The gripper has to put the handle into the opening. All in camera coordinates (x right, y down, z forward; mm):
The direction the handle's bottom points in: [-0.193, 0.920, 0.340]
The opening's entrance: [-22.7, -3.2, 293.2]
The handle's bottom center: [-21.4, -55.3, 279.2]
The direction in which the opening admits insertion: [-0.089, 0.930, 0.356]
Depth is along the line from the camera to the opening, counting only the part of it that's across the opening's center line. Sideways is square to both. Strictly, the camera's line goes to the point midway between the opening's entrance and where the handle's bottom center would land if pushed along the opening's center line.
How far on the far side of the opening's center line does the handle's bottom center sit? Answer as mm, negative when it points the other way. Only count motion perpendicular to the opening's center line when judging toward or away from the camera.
+5.7
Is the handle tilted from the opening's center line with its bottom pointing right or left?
Left
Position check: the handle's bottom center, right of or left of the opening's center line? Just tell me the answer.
Left
